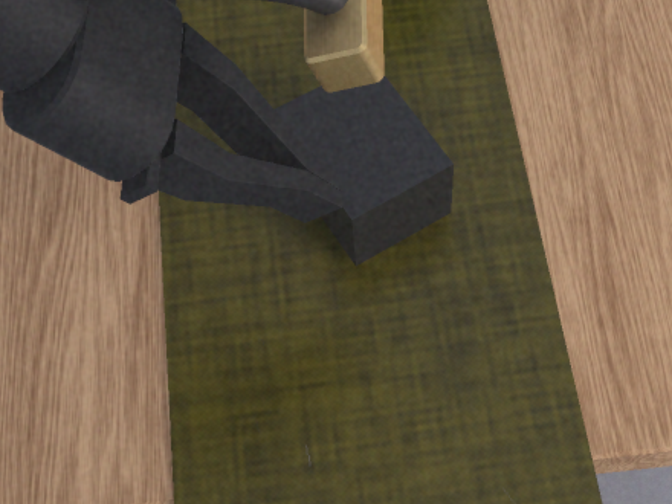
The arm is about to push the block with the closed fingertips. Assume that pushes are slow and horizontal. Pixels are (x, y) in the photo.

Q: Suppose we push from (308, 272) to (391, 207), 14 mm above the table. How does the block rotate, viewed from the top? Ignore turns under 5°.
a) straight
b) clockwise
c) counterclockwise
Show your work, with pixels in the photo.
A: In the photo, it goes mostly right.
The center of mass is at (364, 162). Projected to the push's height, it's at (364, 172).
The push's line passes below the center of mass.
Pushing right, below the center of mass, turns it counterclockwise.
Answer: c
